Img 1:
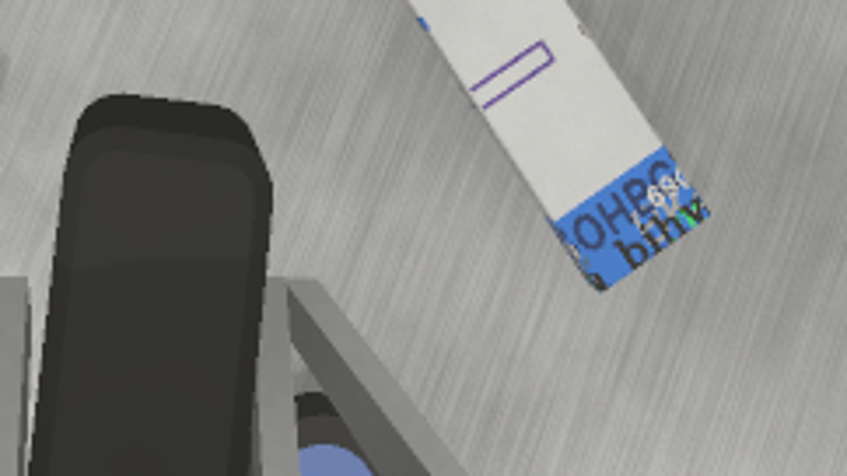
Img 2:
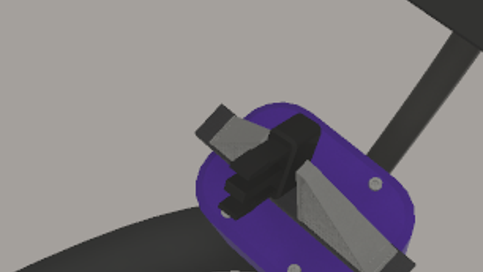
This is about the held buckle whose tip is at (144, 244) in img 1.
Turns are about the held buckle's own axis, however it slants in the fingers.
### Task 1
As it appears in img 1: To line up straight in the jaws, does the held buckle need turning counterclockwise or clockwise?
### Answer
Counterclockwise

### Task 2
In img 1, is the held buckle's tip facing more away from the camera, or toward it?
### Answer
Away

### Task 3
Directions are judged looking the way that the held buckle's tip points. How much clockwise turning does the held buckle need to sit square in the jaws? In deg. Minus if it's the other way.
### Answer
-6.7

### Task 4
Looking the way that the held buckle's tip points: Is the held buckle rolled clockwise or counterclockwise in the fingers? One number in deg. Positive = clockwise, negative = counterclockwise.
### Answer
+6.7

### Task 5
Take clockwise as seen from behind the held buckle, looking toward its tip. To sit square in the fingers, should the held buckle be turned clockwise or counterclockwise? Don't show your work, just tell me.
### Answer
Counterclockwise
